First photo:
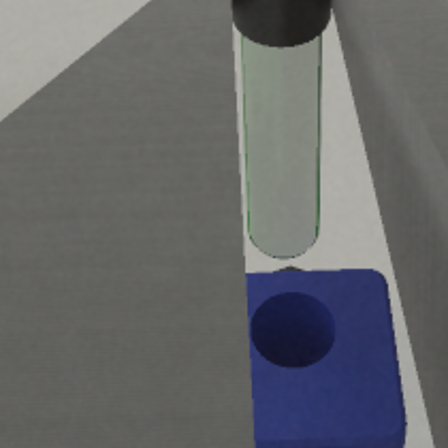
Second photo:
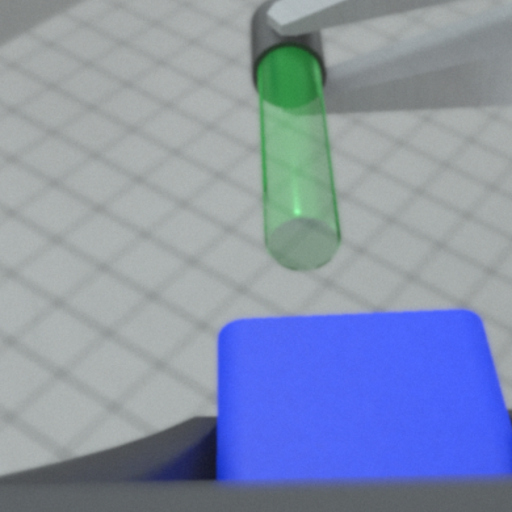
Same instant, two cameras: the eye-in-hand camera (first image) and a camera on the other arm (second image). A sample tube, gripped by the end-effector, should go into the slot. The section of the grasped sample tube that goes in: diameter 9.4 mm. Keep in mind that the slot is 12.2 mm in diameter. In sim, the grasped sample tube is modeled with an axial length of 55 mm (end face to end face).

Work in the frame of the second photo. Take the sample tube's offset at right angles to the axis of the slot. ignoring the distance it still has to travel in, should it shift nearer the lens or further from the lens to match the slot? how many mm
further from the lens, 1.5 mm
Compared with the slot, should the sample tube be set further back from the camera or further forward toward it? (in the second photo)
Further back
